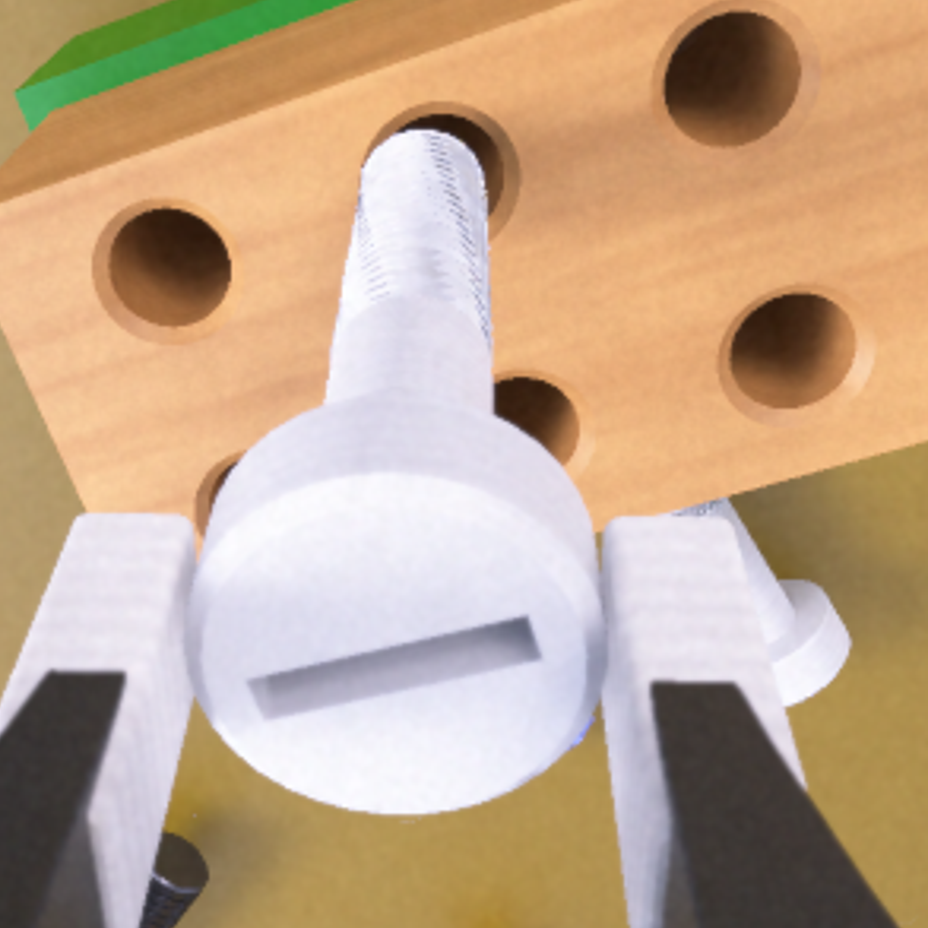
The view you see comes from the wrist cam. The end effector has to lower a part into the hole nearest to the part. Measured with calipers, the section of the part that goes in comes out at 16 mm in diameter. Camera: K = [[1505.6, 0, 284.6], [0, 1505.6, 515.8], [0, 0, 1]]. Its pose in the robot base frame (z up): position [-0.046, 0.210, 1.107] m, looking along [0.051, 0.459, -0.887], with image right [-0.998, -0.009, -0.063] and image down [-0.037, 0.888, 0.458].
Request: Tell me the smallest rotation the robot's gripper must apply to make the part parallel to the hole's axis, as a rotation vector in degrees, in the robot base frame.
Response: [5, -2, 0]
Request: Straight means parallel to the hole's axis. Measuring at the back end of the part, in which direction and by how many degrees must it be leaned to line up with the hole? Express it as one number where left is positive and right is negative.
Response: -2.1°
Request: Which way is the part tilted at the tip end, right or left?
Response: Right
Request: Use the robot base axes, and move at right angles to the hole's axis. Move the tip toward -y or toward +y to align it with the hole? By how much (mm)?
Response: 0.3 mm -y
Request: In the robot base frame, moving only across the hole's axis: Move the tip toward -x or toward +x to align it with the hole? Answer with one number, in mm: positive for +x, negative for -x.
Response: -2.2
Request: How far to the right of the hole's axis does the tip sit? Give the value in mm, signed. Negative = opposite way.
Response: -2.2
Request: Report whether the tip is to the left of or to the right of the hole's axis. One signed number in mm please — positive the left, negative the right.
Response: 2.2
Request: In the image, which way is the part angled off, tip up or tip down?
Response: Tip up
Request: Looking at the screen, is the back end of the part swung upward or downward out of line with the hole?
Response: downward
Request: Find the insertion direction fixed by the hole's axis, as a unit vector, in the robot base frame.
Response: [0.00, 0.00, -1.00]
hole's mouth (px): [439, 182]
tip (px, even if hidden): [422, 188]
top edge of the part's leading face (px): [425, 132]
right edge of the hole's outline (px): [505, 183]
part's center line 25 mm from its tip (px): [417, 266]
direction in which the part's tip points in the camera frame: [0.10, -0.53, 0.84]
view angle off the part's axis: 19.8 deg
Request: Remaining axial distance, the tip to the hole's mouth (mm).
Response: Unclear when looking along the axis: probably 0 to 14 mm. A look from the side would help.
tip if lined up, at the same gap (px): [440, 187]
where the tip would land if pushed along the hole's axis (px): [422, 184]
